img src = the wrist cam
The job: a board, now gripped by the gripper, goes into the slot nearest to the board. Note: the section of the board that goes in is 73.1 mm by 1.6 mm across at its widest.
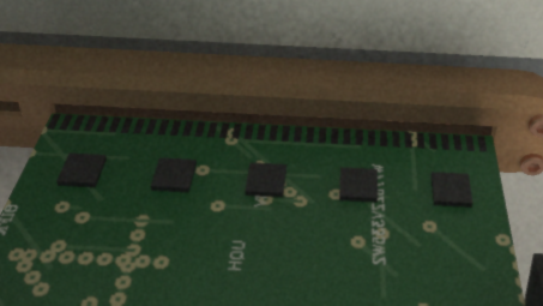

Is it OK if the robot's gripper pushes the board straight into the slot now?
Yes. It's lined up and straight, so slide it straight in.
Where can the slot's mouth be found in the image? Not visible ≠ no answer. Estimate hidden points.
(272, 122)
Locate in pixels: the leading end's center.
(271, 127)
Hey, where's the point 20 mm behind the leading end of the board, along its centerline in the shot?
(257, 222)
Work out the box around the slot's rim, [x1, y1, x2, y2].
[58, 106, 487, 138]
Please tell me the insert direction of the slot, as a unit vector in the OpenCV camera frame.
[0.04, -0.53, 0.85]
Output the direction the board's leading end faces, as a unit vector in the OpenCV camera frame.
[0.04, -0.53, 0.85]
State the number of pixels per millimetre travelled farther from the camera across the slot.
4.5
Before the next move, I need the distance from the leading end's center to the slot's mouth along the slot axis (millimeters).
1.4
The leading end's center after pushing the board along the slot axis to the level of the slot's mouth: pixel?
(272, 121)
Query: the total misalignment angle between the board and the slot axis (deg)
0
